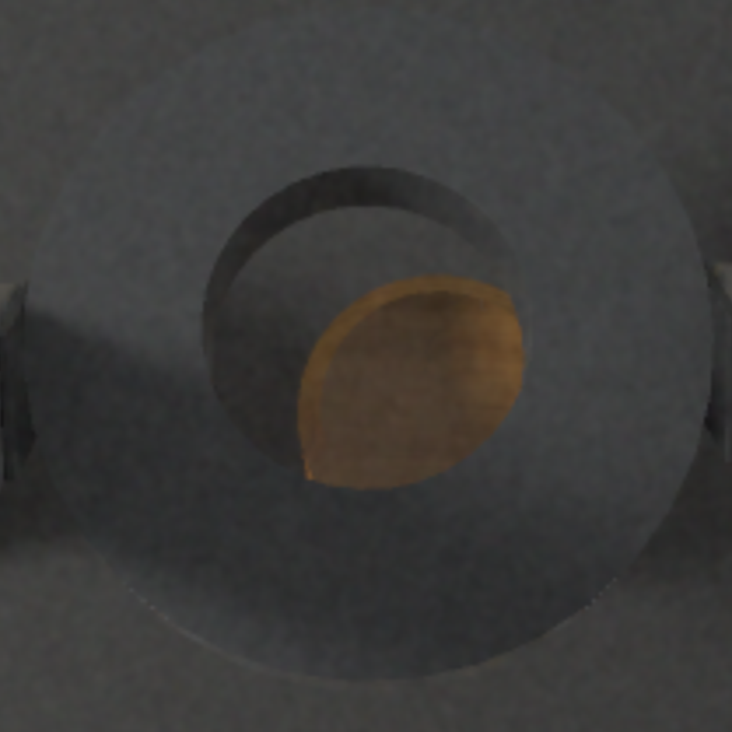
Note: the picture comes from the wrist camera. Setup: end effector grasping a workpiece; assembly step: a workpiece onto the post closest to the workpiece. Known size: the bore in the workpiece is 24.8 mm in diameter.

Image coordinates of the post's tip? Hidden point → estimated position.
[440, 407]
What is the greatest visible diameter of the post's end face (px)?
241 px
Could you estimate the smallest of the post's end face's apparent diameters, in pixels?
235 px
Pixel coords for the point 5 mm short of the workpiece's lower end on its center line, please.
[367, 338]
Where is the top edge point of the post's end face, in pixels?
[438, 291]
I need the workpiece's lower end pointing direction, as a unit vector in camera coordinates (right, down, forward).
[0.02, 0.35, 0.93]
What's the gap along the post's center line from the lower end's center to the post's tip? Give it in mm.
Can't tell exactly when looking along the axis: roughly 0 to 12 mm. A side view would settle it.
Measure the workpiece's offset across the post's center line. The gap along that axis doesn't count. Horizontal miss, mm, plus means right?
-6.1 mm
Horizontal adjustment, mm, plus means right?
6.1 mm
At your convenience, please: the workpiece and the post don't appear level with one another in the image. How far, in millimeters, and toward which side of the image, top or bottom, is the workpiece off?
Toward the top, 2.2 mm
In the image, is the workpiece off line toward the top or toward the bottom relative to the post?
Toward the top
